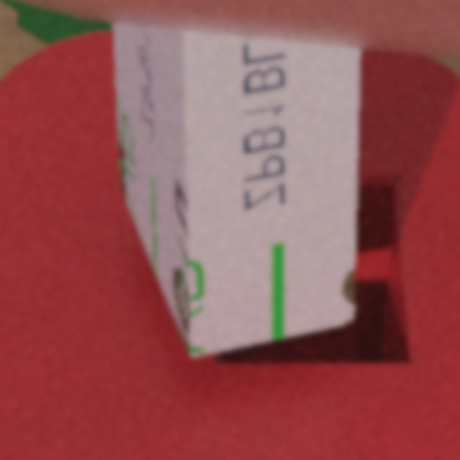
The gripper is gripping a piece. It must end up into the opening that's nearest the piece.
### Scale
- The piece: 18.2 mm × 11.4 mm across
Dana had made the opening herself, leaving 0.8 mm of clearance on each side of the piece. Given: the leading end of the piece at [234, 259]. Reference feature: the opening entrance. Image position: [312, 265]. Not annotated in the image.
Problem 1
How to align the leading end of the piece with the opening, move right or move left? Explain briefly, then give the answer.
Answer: Tip at [234, 259], opening at [312, 265]
Gap along the axis ≈ 2.6 mm
Pushed straight in, it lands at [233, 288]
Its miss has a component of 77.4 px left
Scale that way ≈ 14.26 px/mm
Offset = 77.4 / 14.26 = 5.4 mm
Answer: right

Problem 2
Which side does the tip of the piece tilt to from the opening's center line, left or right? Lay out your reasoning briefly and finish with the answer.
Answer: Tip at [234, 259]
10 mm back along its center line: [233, 150]
If it were straight, that would be at [238, 146]
The difference has a component of 5.0 px left
At about 14.93 px/mm, that's 5.0 / 14.93 = 0.3 mm
Its rear end leans asin(0.3 / 10) = 2° that way, so its tip points right
Answer: right

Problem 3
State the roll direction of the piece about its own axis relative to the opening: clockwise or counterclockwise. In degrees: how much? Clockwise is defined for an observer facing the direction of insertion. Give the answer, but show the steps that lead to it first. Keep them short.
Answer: Across its tip, its midline runs from [163, 274] to [304, 245]
Matched to the opening, that would run from [160, 261] to [307, 258]
So it's rolled about 15° counterclockwise
Answer: counterclockwise, 15°

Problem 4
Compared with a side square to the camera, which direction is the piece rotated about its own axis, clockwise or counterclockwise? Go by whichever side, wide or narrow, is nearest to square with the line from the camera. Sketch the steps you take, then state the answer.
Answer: Across its tip, its midline runs from [163, 274] to [304, 245]
Square to the camera, that would run from [160, 260] to [307, 258]
So it's rolled about 16° counterclockwise
Answer: counterclockwise

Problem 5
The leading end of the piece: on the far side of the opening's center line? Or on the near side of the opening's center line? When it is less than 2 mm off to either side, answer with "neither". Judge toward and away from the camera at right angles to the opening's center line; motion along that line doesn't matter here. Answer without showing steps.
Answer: near side

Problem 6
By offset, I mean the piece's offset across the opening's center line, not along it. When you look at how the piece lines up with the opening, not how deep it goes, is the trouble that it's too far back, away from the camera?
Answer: No
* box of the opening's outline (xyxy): [218, 177, 411, 358]
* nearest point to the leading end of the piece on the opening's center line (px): [313, 237]
